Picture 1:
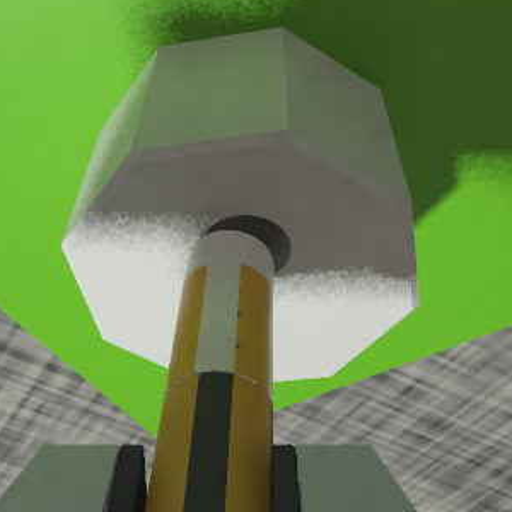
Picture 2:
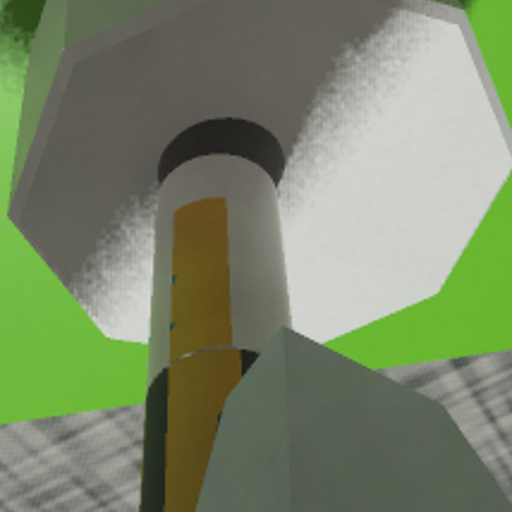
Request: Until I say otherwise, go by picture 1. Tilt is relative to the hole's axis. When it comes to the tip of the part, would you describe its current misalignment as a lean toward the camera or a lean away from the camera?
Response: Away
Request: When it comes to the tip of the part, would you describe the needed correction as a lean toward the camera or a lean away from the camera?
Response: Toward
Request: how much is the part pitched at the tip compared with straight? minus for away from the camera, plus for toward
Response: -5°
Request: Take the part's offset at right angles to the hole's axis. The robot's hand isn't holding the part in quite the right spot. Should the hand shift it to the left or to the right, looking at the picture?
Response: It should shift it to the right.
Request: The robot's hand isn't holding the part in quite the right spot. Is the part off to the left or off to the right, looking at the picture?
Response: It's off to the left.
